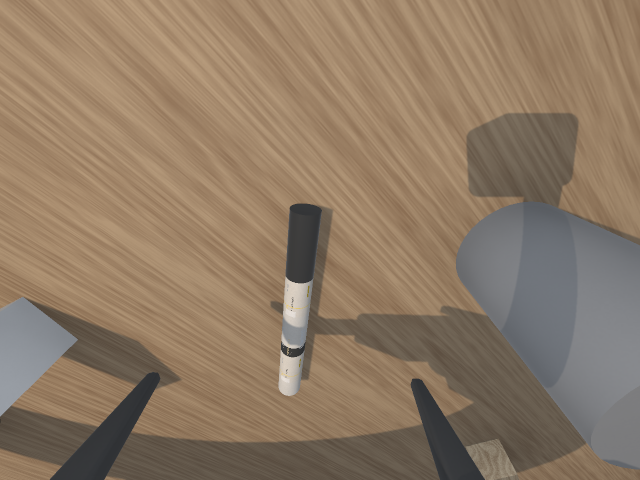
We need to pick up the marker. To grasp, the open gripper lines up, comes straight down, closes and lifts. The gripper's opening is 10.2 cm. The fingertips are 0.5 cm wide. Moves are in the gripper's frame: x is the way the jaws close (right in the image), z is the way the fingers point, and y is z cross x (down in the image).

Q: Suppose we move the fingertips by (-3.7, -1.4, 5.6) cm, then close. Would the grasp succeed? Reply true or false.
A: true

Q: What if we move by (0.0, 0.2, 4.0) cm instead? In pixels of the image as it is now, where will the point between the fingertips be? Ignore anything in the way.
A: (294, 313)

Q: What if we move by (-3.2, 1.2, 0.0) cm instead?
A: (211, 395)

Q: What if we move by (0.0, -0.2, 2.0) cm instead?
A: (291, 336)

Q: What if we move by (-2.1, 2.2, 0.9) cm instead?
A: (244, 388)

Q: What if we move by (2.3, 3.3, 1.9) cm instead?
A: (335, 386)

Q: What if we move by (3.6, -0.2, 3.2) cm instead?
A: (363, 320)

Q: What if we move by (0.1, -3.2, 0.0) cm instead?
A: (287, 320)
